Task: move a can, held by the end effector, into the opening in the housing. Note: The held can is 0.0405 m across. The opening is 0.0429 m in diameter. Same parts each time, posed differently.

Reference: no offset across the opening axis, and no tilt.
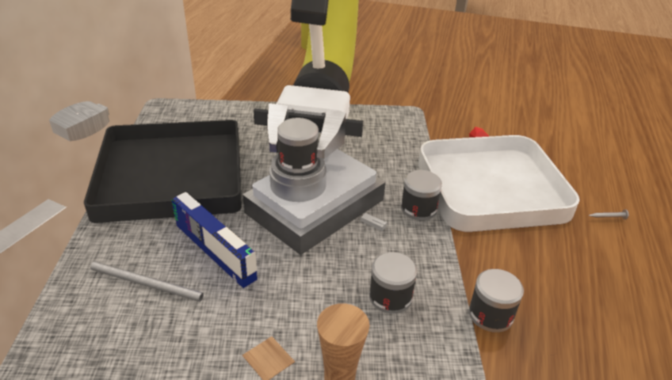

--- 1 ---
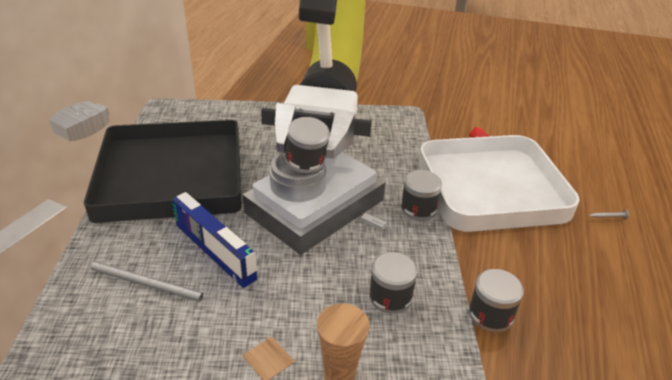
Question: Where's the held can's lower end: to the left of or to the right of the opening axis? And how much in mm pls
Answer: Right, 6.7 mm
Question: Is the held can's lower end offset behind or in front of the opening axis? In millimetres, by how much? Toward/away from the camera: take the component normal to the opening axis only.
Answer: In front, 0.5 mm
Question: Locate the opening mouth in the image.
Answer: (298, 162)
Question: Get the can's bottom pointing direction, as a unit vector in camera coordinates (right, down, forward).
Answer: [-0.15, 0.68, 0.71]

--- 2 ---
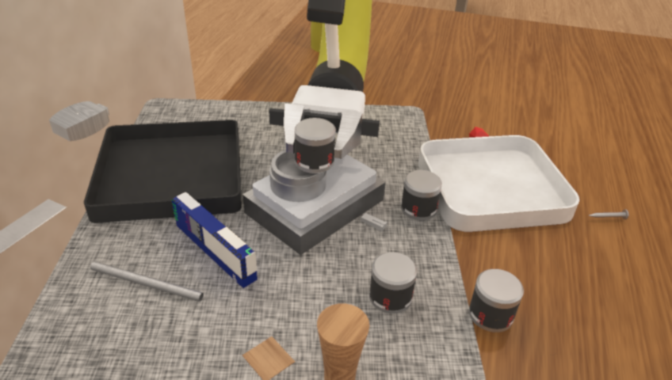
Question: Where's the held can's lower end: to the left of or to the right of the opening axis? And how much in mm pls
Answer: Right, 16.9 mm
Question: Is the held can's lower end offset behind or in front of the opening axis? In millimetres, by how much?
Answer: In front, 3.6 mm
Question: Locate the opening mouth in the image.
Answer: (298, 162)
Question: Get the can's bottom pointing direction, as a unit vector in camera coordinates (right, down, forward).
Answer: [-0.04, 0.79, 0.61]

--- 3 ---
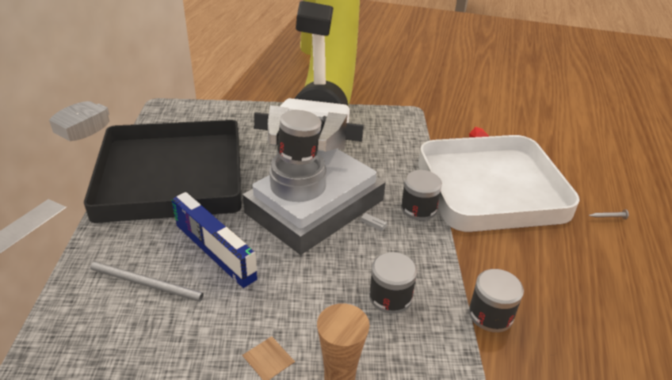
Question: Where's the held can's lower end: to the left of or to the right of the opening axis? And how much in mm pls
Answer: Left, 1.3 mm
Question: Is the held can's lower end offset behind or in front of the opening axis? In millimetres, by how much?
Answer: In front, 2.1 mm
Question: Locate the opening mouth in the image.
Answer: (298, 162)
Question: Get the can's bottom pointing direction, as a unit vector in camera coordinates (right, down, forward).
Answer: [-0.14, 0.81, 0.57]

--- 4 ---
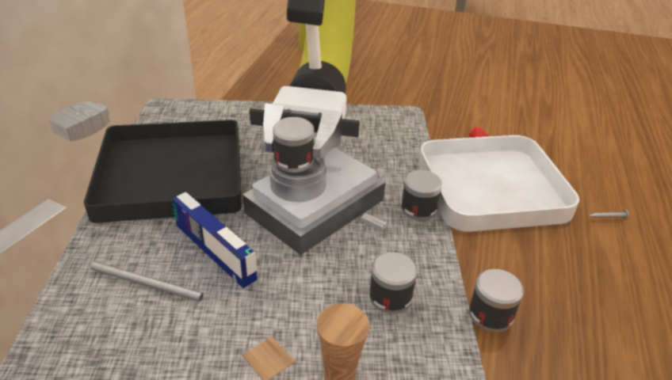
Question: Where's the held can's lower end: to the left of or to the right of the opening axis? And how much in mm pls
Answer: Left, 4.1 mm
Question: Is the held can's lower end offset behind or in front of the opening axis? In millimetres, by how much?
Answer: In front, 1.3 mm
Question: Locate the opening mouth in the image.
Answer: (298, 162)
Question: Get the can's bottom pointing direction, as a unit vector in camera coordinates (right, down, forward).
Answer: [-0.03, 0.77, 0.64]

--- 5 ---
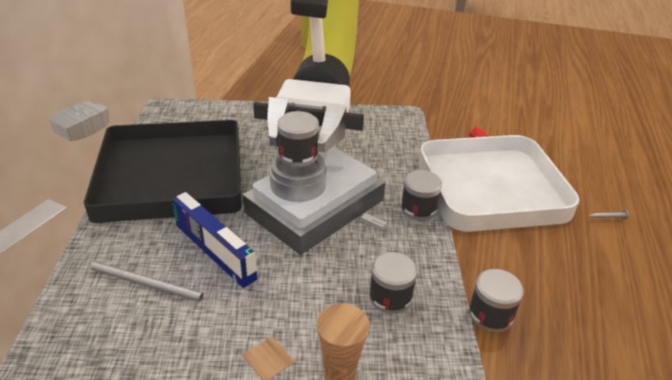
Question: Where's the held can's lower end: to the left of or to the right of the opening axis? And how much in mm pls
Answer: Right, 0.3 mm
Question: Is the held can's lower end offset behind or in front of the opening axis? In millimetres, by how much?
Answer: 0.0 mm
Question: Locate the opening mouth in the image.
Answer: (298, 162)
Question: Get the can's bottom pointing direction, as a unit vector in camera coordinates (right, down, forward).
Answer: [-0.04, 0.79, 0.62]

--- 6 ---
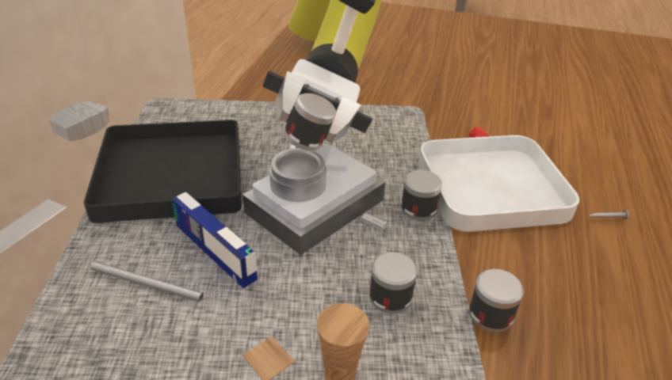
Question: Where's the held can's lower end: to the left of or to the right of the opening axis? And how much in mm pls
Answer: Right, 4.3 mm
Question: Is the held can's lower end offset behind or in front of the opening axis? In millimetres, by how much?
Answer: Behind, 0.2 mm
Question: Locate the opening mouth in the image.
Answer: (298, 162)
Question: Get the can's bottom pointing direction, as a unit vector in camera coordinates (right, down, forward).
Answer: [-0.39, 0.73, 0.57]
